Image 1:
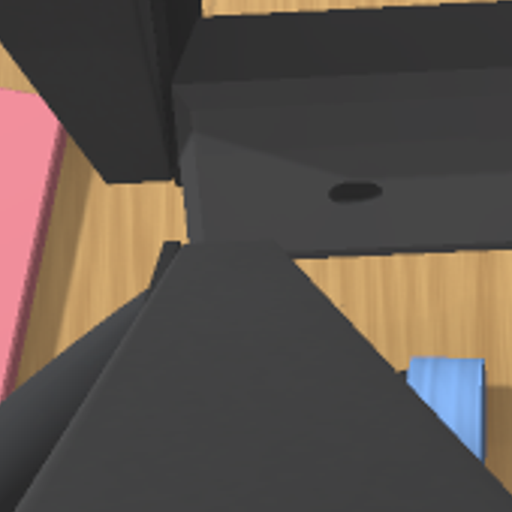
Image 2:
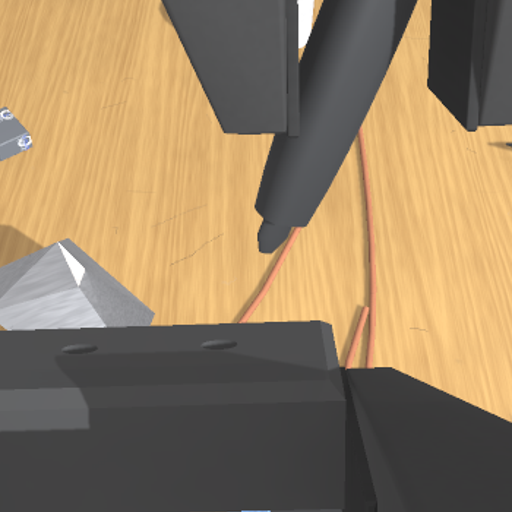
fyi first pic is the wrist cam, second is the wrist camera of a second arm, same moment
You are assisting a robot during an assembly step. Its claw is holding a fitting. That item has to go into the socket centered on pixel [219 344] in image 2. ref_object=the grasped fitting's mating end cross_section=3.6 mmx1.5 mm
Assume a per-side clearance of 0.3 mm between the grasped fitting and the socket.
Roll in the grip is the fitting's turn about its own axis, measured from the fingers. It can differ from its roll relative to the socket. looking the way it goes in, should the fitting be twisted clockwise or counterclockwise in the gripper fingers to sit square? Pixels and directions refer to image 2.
clockwise
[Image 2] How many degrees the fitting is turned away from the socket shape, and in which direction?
26° counterclockwise
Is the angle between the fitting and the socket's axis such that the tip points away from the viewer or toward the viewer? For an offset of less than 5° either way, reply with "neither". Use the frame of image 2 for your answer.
neither
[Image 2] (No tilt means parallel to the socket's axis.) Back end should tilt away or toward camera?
away
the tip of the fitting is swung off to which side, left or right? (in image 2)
left
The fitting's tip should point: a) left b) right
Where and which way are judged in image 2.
b
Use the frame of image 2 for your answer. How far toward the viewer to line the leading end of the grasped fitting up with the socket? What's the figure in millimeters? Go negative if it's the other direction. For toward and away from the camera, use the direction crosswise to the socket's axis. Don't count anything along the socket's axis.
-3
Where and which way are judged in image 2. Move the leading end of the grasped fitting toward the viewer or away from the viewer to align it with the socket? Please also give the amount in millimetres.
Away, 3 mm
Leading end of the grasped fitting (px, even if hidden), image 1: (260, 249)
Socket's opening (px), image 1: (355, 193)
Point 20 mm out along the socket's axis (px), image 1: (341, 339)
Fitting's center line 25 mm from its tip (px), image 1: (40, 453)
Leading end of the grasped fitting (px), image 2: (265, 251)
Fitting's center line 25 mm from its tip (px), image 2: (360, 24)
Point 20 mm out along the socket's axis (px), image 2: (209, 180)
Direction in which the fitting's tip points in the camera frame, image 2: [-0.34, 0.85, 0.40]
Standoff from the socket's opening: 13 mm
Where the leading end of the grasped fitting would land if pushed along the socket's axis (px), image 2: (269, 356)
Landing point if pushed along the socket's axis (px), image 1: (278, 164)
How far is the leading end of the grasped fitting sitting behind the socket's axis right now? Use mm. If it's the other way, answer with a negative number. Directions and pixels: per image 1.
-1
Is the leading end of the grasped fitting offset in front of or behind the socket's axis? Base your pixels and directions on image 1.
In front
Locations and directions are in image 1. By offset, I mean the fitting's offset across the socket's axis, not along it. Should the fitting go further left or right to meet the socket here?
right
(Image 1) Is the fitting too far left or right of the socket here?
left
